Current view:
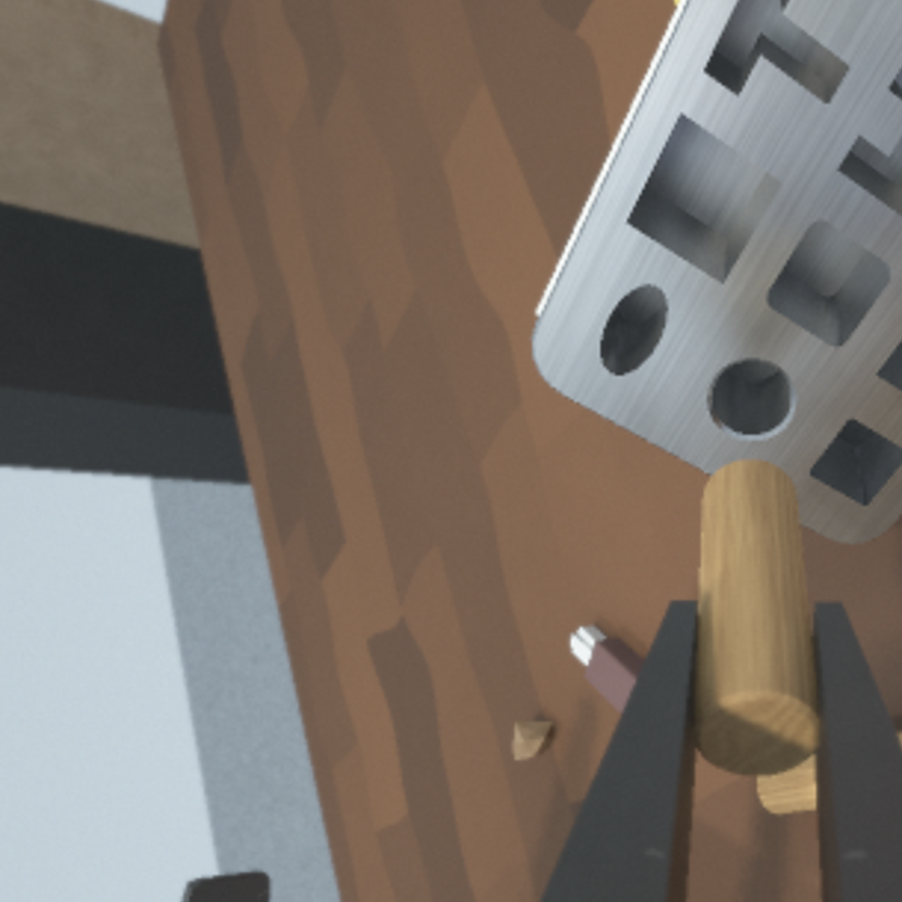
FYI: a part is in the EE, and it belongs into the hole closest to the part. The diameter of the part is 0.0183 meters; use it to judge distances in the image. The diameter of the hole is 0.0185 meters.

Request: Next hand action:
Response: It's lined up and straight, so guide it straight in.
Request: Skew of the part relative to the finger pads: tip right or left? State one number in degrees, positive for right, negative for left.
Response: -1.6
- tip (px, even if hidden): (750, 497)
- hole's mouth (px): (751, 401)
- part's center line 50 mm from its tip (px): (755, 679)
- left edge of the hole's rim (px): (711, 400)
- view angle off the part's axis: 33.0 degrees
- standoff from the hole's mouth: 42 mm
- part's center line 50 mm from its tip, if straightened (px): (746, 673)
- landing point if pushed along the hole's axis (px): (751, 401)
